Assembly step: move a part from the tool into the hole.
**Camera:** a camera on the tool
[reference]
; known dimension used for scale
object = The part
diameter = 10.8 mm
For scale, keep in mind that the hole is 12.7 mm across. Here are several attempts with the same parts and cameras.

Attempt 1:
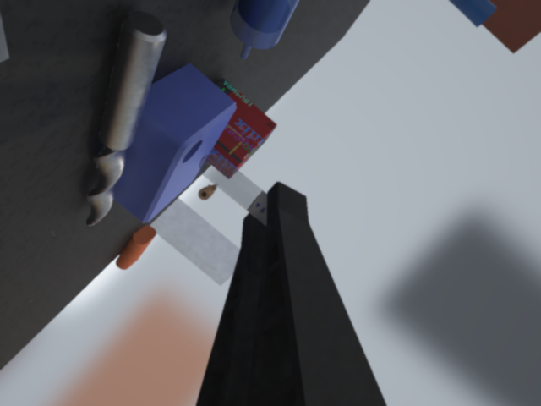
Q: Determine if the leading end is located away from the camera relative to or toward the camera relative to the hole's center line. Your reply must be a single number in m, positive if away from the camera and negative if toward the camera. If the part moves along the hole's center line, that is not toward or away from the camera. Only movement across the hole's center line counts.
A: -0.0014
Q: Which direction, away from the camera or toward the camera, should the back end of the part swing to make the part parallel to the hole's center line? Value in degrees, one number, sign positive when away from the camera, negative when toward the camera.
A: -2
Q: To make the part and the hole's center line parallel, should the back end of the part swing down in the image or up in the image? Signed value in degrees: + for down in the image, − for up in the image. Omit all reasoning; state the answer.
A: +1
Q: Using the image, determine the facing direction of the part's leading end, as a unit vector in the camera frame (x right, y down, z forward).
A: [-0.77, -0.63, -0.09]

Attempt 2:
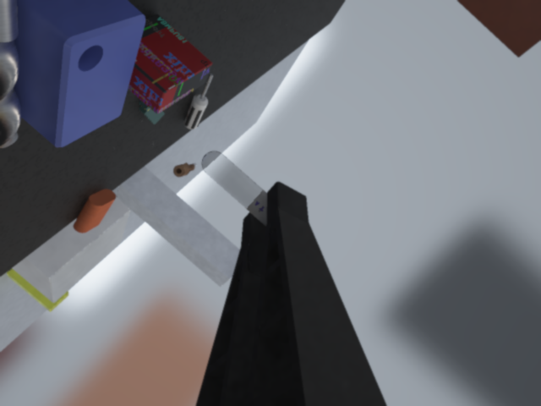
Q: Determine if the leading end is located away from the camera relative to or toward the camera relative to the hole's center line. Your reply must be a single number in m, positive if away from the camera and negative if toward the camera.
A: +0.0046
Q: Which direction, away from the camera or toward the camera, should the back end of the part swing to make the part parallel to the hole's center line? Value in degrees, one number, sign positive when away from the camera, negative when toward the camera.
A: 0
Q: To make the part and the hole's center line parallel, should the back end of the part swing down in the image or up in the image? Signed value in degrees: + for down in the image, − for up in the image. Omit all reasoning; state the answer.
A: 0
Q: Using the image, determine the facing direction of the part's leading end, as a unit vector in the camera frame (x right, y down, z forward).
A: [-0.75, -0.66, -0.04]

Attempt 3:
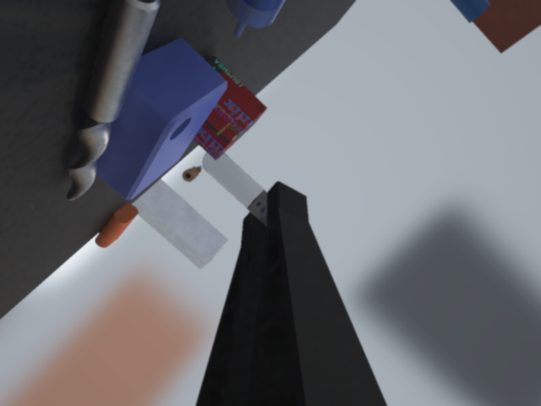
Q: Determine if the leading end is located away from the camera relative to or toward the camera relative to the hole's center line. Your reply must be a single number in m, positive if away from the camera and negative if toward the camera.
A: -0.0001
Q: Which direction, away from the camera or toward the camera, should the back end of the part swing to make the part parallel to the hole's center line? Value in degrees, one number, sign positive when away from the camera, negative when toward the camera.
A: 0
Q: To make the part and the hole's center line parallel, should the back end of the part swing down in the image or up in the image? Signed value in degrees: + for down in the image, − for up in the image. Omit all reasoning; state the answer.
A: 0
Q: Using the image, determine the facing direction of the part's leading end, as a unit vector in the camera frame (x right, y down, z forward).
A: [-0.73, -0.67, -0.11]

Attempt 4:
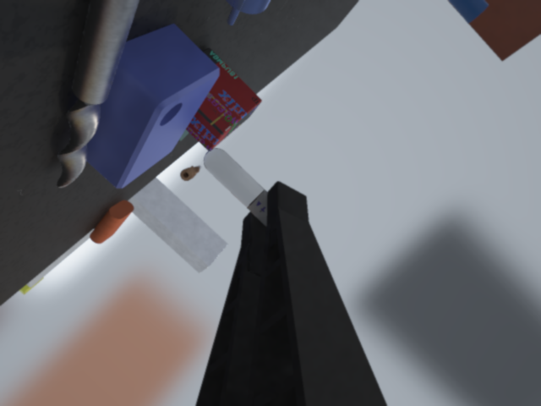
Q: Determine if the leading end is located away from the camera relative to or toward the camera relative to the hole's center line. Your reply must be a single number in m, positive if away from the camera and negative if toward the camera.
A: +0.0012
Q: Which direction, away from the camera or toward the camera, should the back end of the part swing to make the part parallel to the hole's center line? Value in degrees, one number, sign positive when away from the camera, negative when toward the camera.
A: 0
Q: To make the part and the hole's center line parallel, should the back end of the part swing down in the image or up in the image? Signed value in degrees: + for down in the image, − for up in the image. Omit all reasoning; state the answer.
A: 0
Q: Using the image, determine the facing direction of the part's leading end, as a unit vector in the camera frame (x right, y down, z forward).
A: [-0.72, -0.69, -0.11]

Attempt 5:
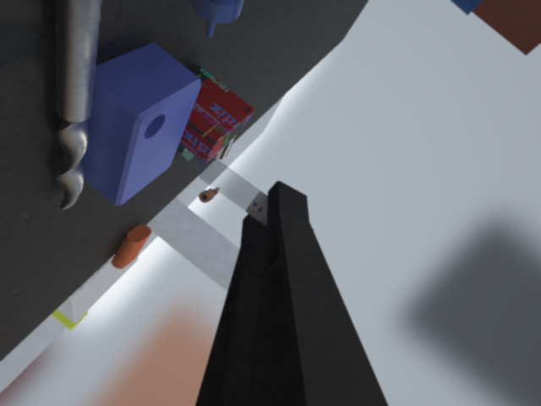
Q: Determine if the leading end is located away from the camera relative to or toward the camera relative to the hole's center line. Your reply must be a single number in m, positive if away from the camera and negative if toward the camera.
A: +0.0027
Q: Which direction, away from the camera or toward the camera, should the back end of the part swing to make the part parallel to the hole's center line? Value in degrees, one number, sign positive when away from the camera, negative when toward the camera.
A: +2
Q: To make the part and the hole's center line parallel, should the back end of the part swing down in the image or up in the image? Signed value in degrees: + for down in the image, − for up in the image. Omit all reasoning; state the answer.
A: +3
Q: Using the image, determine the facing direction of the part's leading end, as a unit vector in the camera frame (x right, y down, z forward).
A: [-0.81, -0.58, 0.03]

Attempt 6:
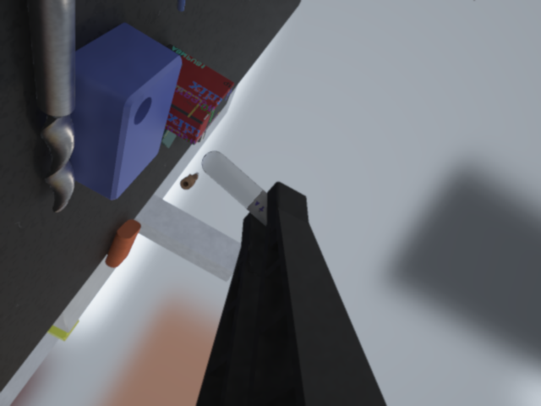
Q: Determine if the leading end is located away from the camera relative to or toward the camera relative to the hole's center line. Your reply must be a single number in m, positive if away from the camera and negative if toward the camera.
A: +0.0042
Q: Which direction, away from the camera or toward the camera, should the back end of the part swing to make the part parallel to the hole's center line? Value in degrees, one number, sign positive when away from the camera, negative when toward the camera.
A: +3
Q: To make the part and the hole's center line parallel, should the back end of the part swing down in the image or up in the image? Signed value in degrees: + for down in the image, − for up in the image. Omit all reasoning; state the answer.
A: -11
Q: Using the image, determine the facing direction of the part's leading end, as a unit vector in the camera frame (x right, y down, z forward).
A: [-0.75, -0.66, -0.04]
